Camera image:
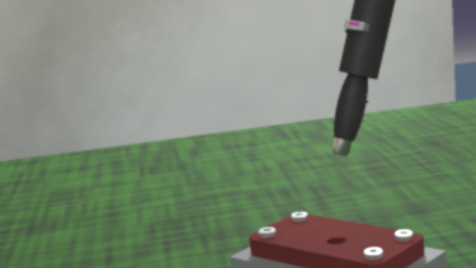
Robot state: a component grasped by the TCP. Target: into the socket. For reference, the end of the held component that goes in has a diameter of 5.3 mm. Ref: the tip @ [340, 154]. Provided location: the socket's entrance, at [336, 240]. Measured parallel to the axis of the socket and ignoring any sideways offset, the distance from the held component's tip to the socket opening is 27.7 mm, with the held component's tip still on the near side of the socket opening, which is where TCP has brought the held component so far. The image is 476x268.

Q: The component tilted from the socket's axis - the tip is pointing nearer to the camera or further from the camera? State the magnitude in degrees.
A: nearer, 11°

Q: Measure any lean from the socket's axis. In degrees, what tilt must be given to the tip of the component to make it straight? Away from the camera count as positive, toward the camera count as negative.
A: +11°

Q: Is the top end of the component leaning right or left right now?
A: Right
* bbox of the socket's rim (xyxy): [327, 237, 346, 244]
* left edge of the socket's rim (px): [327, 241]
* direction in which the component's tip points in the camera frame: [-0.22, 0.97, 0.14]
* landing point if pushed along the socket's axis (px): [347, 239]
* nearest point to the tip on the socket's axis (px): [329, 156]
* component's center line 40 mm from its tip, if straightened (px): [329, 22]
